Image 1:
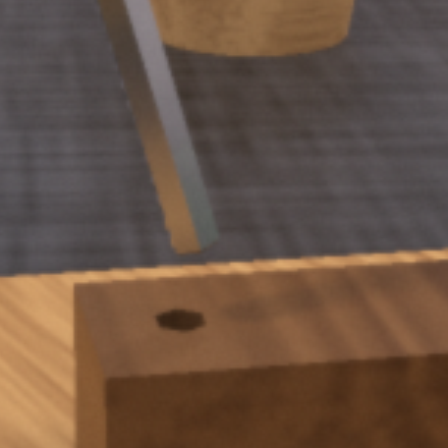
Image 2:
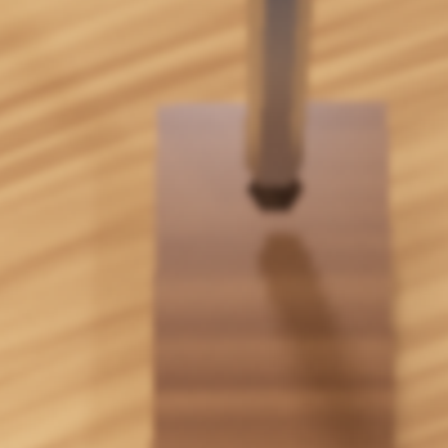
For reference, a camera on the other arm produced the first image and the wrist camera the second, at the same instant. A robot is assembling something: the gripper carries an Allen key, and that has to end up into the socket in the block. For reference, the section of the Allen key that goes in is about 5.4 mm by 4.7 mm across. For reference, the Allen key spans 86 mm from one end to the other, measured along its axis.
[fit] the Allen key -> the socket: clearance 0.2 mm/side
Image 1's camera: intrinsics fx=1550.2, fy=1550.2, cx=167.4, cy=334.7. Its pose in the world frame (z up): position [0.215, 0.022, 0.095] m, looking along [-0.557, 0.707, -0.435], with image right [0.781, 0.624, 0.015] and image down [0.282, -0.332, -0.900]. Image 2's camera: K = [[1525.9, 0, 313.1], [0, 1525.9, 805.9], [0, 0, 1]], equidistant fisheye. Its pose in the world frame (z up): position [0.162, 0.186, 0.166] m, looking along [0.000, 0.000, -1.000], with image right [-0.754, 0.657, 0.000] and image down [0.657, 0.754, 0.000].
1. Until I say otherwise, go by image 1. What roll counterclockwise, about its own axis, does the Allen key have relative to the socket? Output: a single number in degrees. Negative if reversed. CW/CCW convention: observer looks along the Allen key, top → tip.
0
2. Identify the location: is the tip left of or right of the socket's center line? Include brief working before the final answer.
Tip at [196, 244], socket at [180, 320]
Gap along the axis ≈ 8.4 mm
Pushed straight in, it lands at [195, 318]
Its miss has a component of 14.2 px right
Scale that way ≈ 9.56 px/mm
Offset = 14.2 / 9.56 = 1.5 mm
Answer: Right
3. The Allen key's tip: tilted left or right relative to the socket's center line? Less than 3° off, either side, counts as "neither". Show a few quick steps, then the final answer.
Tip at [196, 244]
20 mm back along its center line: [141, 61]
If it were straight, that would be at [201, 53]
The difference has a component of 60.3 px left
At about 10.33 px/mm, that's 60.3 / 10.33 = 5.8 mm
Its top leans asin(5.8 / 20) = 17° that way, so its tip points right
Answer: Right
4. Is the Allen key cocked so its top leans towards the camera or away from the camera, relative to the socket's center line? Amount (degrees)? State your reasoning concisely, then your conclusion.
If it were straight, the Allen key would be seen about 68° from end-on
It's seen about 68° from end-on
Its top leans 68 - 68 = 0°
Answer: 0°
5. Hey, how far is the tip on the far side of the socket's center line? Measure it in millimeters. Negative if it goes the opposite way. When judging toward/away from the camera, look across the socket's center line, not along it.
0.4
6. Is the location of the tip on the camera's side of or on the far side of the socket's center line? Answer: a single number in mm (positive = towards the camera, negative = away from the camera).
-0.4
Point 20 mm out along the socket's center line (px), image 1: [184, 137]
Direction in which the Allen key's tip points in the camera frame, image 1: [0.28, 0.86, 0.42]
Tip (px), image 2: [273, 169]
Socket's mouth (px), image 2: [275, 189]
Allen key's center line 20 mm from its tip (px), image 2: [279, 16]
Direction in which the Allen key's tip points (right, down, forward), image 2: [-0.05, 0.29, 0.96]
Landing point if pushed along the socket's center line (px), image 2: [275, 203]
